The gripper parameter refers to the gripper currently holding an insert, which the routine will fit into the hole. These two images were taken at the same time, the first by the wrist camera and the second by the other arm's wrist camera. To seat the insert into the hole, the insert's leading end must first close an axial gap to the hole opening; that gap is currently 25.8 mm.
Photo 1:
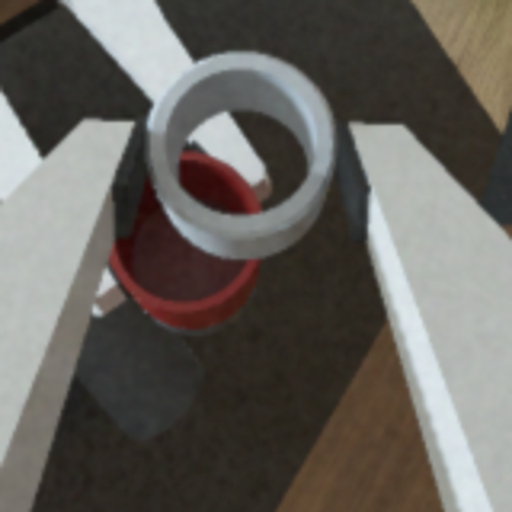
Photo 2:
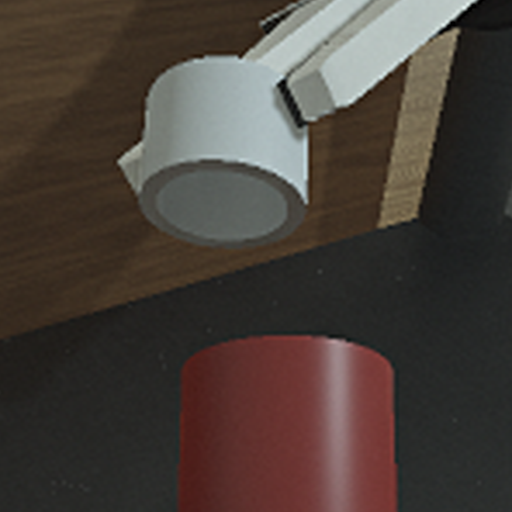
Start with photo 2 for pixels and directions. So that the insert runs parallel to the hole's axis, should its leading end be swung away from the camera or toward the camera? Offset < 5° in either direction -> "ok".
ok
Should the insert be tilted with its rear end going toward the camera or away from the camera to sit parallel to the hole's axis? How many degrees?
0°
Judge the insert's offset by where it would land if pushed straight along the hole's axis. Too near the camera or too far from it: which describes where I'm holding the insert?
Too far from it.
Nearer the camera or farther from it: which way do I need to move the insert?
Nearer the camera.
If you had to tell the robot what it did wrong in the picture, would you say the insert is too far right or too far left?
I'd say it's too far left.
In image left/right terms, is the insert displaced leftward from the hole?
Yes
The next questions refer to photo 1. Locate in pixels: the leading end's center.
(243, 173)
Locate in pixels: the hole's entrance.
(184, 228)
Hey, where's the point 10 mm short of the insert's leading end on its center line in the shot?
(241, 152)
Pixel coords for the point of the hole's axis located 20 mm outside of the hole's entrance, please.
(175, 198)
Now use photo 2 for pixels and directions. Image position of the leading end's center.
(222, 207)
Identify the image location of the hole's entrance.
(287, 375)
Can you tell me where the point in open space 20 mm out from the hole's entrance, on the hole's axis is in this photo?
(287, 231)
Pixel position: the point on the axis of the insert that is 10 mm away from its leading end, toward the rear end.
(226, 144)
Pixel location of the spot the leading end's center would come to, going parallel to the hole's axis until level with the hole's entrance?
(218, 385)
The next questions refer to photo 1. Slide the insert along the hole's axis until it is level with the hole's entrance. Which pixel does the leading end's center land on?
(242, 216)
